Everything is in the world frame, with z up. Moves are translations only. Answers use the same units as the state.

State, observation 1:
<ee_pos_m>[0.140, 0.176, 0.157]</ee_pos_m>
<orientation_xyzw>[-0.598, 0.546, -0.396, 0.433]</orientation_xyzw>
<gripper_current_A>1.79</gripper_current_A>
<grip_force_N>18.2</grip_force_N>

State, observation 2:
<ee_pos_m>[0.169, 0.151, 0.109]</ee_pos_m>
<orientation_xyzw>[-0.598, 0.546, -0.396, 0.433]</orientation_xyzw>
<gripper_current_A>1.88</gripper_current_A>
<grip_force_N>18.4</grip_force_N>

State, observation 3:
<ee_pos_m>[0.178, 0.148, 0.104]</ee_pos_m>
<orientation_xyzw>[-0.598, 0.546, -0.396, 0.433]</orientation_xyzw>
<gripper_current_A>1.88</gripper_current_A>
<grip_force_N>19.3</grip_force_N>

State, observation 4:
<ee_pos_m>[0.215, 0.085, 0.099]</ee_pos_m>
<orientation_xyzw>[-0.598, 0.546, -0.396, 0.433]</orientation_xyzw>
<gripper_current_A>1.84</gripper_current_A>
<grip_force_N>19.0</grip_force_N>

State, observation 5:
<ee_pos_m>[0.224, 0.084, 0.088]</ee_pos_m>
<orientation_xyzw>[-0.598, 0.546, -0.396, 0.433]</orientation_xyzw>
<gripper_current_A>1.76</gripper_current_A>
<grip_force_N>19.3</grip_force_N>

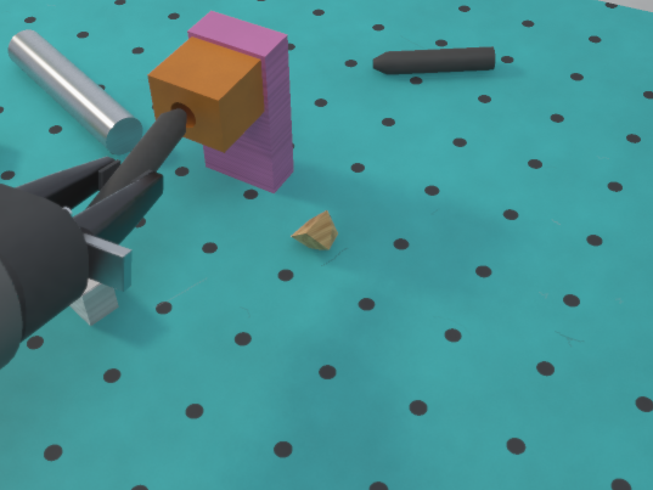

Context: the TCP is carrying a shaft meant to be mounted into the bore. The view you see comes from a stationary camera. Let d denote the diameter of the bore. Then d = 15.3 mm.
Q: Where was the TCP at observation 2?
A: [0.169, 0.151, 0.109]
